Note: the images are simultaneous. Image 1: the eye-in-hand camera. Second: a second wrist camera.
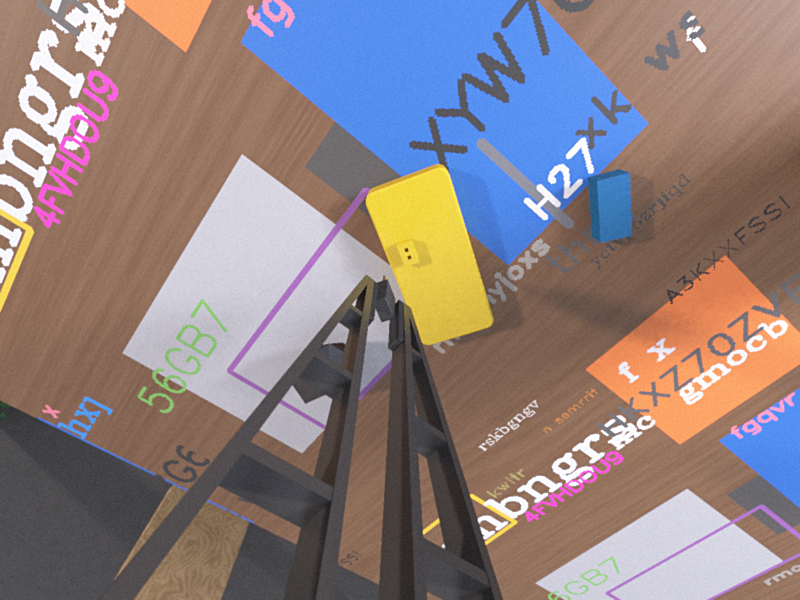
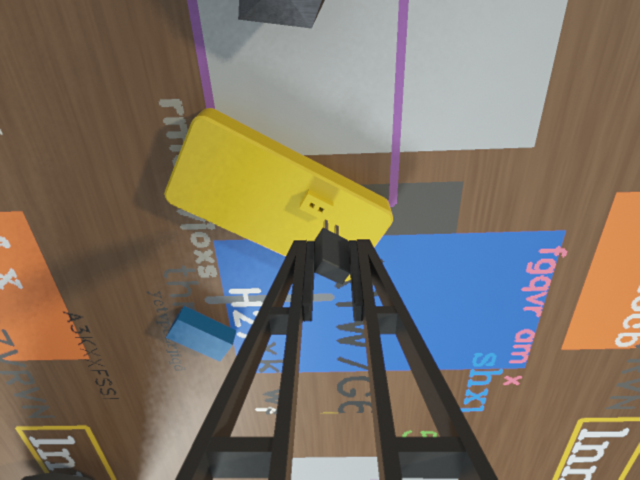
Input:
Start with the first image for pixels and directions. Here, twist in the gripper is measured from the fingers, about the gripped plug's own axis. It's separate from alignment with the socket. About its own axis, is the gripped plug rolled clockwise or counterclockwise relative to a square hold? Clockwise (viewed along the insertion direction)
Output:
Clockwise
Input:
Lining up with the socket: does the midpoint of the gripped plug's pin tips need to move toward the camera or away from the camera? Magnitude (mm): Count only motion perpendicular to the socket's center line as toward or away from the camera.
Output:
Toward, 2.4 mm
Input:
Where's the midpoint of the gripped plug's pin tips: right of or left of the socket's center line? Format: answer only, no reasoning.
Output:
Left
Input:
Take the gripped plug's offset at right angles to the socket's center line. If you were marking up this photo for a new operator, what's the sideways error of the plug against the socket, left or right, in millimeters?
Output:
Left, 7.9 mm
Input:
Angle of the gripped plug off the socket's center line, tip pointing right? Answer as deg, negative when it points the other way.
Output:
0
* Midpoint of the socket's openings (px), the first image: (407, 254)
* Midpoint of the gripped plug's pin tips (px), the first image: (386, 280)
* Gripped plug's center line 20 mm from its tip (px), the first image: (384, 304)
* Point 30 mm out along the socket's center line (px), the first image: (408, 282)
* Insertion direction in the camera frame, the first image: [0.01, -0.44, 0.90]
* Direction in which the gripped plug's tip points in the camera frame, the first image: [0.01, -0.43, 0.90]
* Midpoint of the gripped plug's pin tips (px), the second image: (330, 223)
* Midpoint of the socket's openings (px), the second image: (316, 207)
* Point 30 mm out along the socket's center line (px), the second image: (314, 254)
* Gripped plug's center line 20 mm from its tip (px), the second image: (331, 262)
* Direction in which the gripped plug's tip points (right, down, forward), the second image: [0.01, -0.52, 0.86]
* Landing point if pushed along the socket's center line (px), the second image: (330, 189)
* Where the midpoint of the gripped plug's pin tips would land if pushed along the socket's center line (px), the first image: (388, 258)
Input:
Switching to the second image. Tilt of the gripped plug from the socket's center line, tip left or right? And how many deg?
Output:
0 degrees
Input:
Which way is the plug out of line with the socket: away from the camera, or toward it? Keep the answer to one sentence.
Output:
It is out of line toward the camera.
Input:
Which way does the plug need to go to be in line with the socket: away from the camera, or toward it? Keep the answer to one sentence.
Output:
It needs to go away from the camera.
